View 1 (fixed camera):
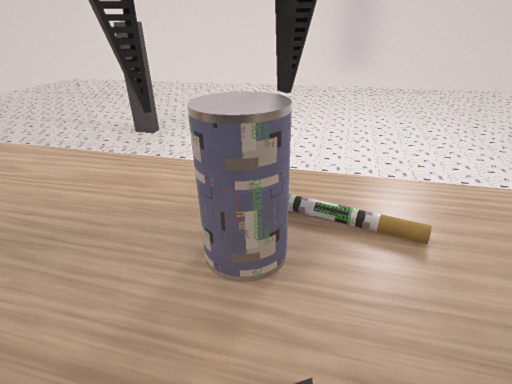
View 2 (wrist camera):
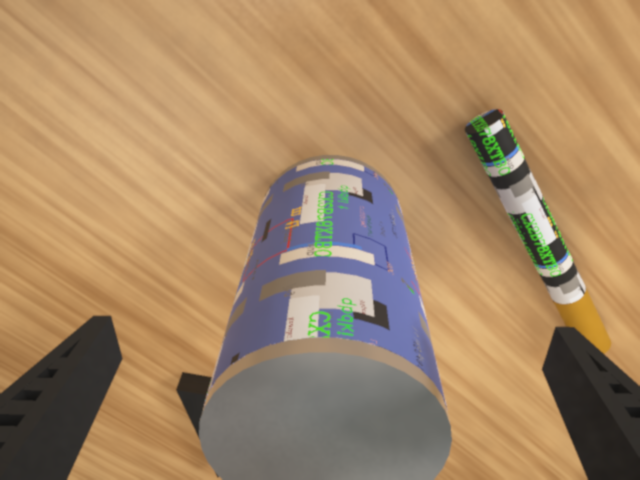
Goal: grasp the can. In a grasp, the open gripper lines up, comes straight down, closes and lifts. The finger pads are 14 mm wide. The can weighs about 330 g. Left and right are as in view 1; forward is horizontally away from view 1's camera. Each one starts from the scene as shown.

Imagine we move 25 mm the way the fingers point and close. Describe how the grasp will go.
It slips out as the fingers close.

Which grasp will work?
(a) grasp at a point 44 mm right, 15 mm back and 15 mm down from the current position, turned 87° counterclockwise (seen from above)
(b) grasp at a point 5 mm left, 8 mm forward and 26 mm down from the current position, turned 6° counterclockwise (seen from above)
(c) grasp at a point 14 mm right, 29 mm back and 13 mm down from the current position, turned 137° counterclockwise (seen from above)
(c)

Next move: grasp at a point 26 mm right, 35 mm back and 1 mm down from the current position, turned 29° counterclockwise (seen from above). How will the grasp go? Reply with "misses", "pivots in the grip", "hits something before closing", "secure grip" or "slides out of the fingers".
secure grip

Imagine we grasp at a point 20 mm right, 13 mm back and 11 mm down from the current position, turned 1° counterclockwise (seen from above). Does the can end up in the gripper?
Yes

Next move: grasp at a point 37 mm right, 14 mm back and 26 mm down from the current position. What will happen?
A finger hits the can on the way in.

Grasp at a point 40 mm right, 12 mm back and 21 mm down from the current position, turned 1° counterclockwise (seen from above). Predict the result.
A finger hits the can on the way in.
